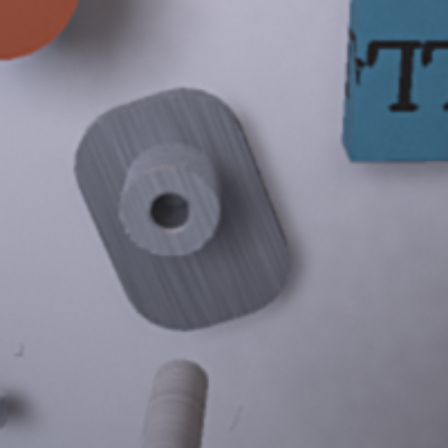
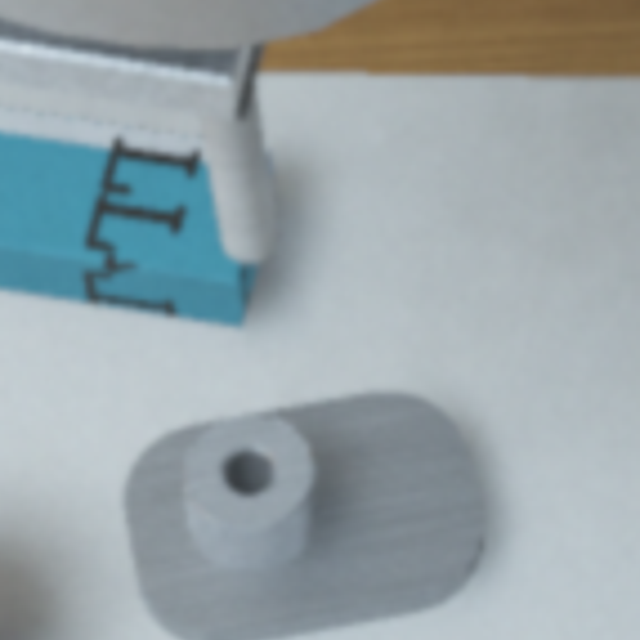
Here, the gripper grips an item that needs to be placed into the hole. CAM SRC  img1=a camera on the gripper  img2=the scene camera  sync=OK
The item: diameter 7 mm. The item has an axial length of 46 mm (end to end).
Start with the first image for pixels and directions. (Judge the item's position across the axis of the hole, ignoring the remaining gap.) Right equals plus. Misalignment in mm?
4.0 mm

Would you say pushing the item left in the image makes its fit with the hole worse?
No

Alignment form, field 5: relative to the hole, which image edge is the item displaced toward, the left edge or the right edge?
Right edge

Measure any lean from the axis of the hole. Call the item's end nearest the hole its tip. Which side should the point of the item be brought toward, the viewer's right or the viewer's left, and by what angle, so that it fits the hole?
The viewer's left, 3°

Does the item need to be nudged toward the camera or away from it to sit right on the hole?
Toward it

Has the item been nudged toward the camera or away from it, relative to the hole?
Away from it
